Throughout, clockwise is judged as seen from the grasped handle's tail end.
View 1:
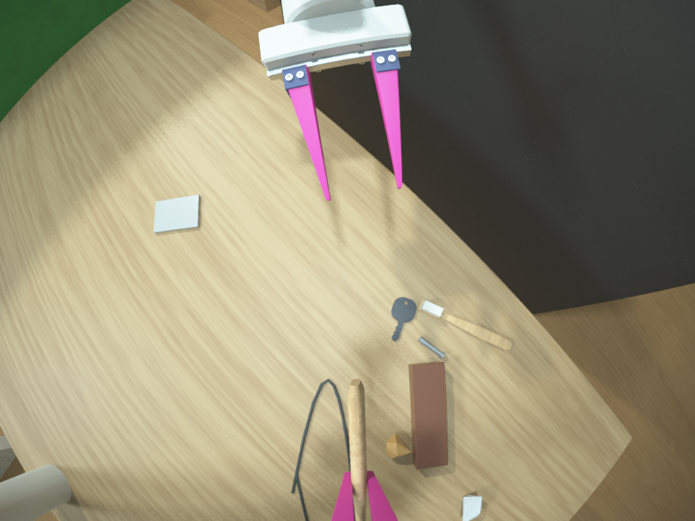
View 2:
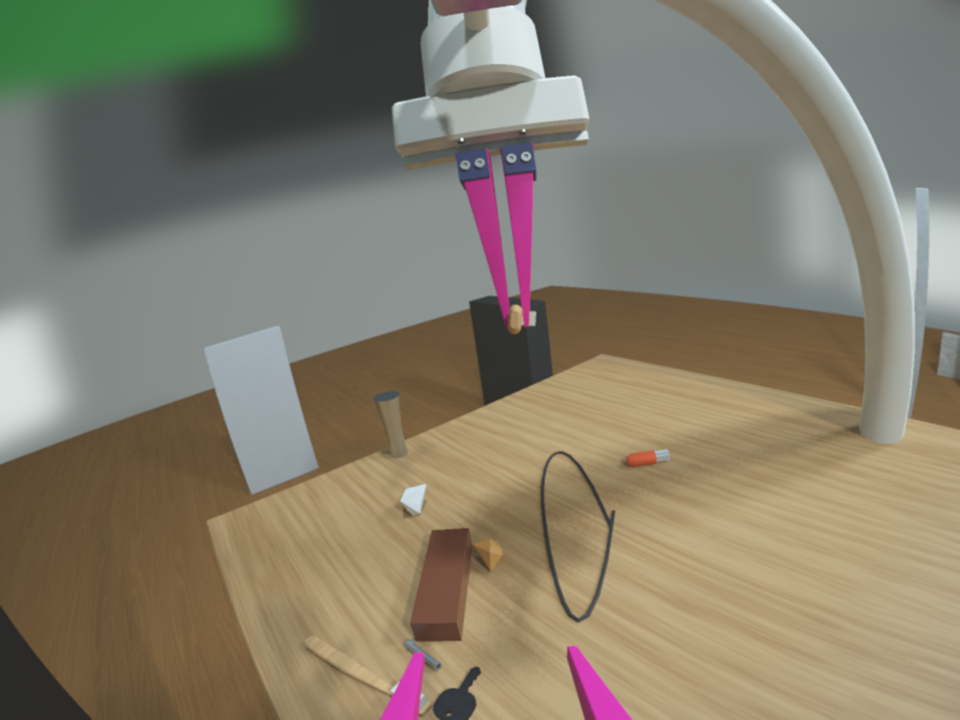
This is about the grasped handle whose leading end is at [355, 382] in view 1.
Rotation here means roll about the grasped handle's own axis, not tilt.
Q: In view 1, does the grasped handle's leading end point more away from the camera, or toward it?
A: toward
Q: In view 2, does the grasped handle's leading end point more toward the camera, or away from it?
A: toward
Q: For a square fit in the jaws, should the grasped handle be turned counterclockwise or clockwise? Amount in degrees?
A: clockwise, 11°
